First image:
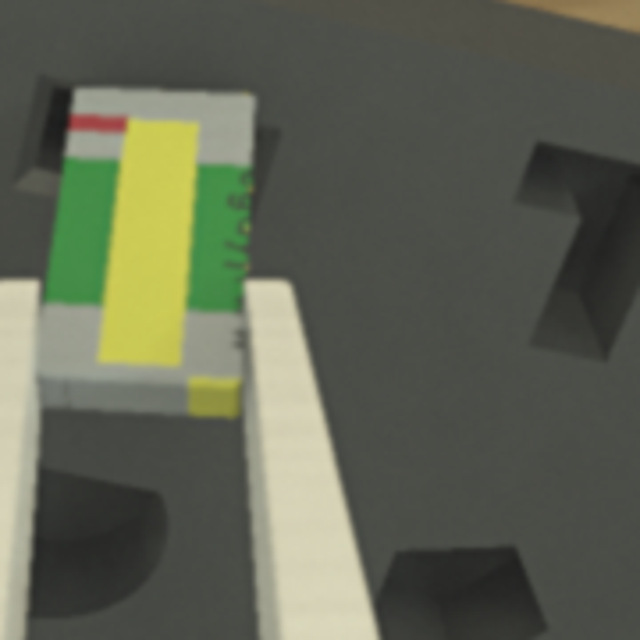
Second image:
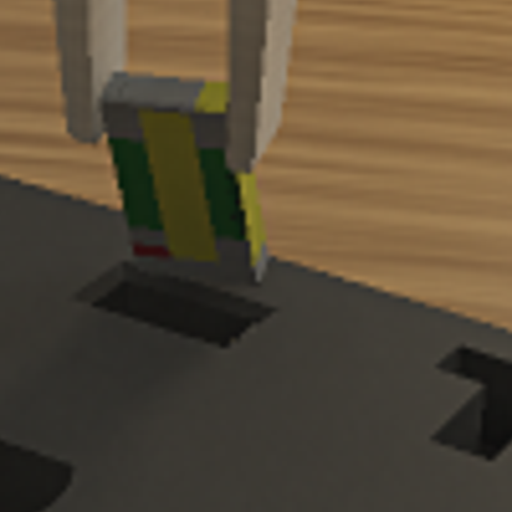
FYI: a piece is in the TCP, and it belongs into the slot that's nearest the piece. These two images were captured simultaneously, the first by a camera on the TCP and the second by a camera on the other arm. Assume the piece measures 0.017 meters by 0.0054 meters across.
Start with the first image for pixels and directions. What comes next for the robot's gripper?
Swing the piece's tail end 2° right and 21° toward the camera, pivoting on its tip. Roll it 14° clockwise, as seen from its tail end. Move the piece 2 mm left and 7 mm away from the camera. Then slide it straight in.
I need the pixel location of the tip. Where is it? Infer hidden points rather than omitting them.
x=165, y=107
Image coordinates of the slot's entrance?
x=145, y=159
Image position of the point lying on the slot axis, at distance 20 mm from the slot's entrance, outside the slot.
x=139, y=265
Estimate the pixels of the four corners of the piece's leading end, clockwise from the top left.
x=82, y=88, x=248, y=95, x=247, y=126, x=84, y=119
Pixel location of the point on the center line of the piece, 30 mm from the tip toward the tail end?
x=140, y=367
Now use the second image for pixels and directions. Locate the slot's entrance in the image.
x=173, y=303
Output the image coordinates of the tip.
x=203, y=266
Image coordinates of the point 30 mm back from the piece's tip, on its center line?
x=171, y=106
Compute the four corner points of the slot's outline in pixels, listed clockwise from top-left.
x=87, y=296, x=126, y=268, x=259, y=310, x=222, y=339
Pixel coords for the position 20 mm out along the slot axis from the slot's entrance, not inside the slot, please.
x=175, y=168
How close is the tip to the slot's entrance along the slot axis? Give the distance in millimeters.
2 mm
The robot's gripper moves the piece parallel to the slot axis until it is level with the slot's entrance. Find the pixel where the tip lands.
x=203, y=282
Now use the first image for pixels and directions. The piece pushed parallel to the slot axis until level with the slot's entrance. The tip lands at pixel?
x=165, y=96
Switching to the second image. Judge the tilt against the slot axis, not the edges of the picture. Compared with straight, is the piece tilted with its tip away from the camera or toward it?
It's tilted with its tip away from the camera.
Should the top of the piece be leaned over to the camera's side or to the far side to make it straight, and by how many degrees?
To the far side, 19 degrees.
